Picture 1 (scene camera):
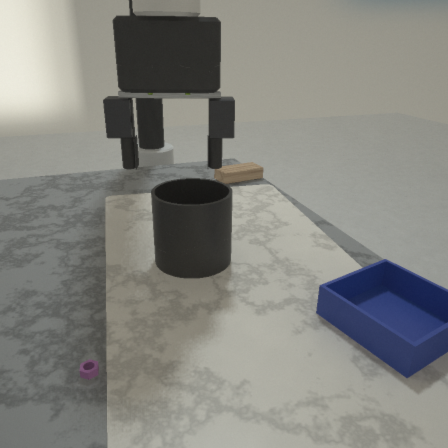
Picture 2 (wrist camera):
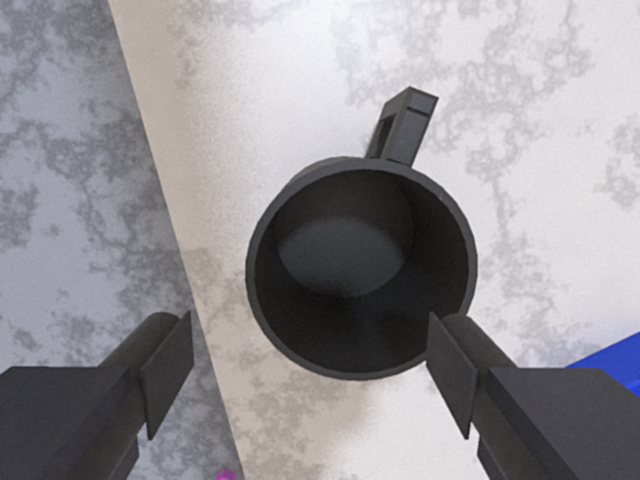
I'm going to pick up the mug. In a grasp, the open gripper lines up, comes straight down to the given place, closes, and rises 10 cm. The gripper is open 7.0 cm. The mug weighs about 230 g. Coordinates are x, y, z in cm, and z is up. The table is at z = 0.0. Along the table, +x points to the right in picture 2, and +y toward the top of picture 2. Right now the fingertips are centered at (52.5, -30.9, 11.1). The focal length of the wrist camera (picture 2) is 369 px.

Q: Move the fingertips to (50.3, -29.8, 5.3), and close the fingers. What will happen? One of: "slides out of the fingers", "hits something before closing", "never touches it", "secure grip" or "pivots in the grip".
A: secure grip

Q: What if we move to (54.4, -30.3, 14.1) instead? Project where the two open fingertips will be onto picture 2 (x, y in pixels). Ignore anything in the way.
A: (237, 376) and (555, 376)

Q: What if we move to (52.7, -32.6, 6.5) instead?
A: (234, 320) and (396, 321)

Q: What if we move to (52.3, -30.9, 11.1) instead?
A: (186, 338) and (420, 339)

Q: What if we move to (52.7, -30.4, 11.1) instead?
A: (197, 322) and (434, 323)
